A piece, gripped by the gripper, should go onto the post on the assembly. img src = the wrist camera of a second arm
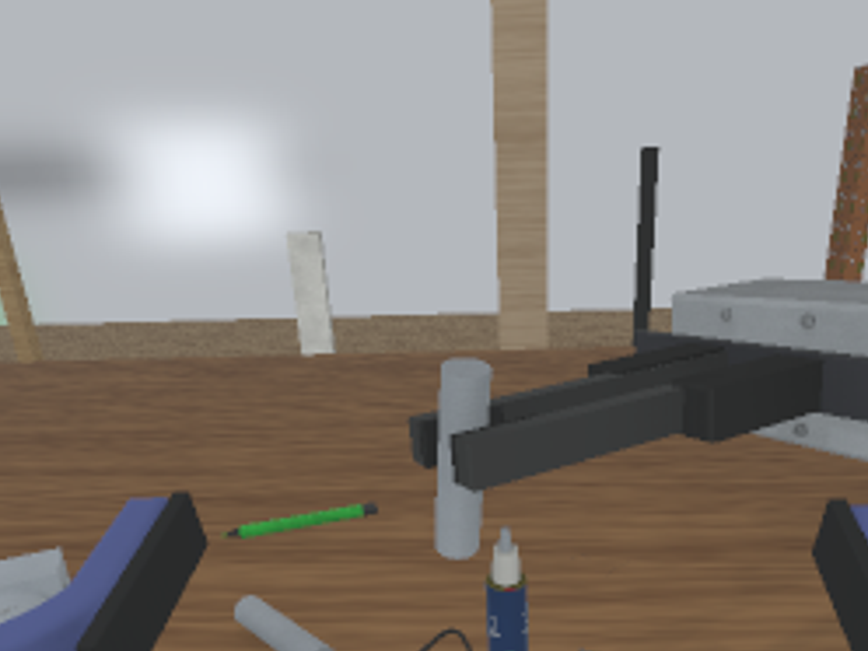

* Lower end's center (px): (456, 546)
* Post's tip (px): (505, 528)
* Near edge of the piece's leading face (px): (456, 559)
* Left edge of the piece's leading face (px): (434, 545)
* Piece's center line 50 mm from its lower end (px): (464, 394)
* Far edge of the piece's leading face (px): (457, 533)
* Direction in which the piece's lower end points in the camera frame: [-0.07, 0.86, 0.51]
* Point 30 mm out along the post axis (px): (502, 440)
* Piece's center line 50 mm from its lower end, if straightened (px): (448, 384)
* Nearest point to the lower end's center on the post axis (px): (504, 524)
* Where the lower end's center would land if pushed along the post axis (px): (457, 550)
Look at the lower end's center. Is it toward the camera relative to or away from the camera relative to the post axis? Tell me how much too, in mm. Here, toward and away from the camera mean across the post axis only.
Hard to tell from this view: probably between 16.0 mm toward and 6.0 mm toward. I'd look again from closer, or from another side.
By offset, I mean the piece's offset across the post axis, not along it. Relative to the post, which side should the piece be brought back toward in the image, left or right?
Right
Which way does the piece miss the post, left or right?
left
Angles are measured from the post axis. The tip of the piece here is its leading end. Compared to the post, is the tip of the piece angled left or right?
Left.
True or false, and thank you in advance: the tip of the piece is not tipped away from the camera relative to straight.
False
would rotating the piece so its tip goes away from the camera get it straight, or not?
no
